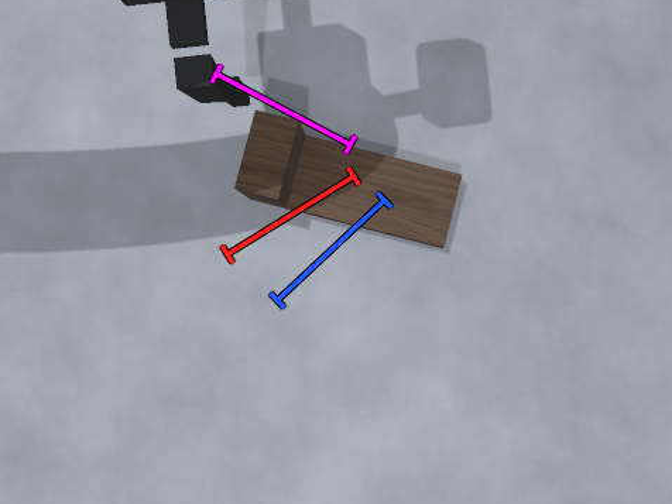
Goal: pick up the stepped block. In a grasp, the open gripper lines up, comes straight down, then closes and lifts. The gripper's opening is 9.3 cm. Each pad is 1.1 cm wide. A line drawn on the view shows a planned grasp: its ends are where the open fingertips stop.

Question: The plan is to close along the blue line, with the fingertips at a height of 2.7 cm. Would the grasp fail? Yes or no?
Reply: Yes
